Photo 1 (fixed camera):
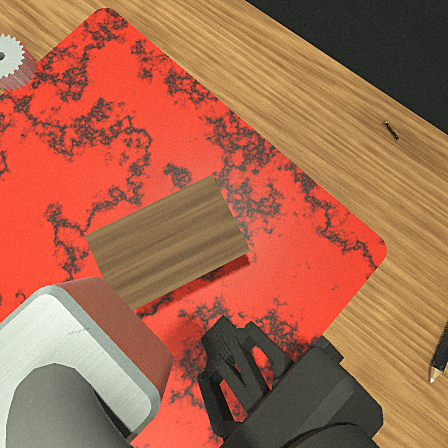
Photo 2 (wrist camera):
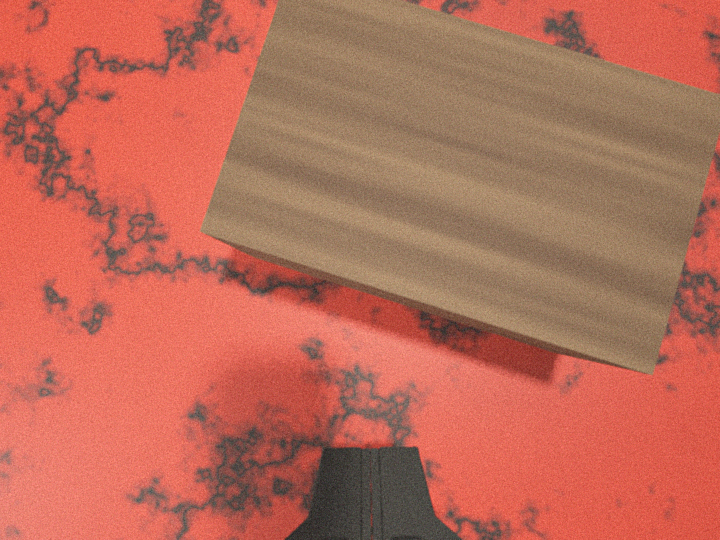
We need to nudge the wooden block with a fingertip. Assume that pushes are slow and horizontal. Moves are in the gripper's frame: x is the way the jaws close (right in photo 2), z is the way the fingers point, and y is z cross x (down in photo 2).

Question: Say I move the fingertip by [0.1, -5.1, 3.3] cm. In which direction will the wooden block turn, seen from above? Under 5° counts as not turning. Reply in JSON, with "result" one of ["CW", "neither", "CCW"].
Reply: {"result": "CW"}
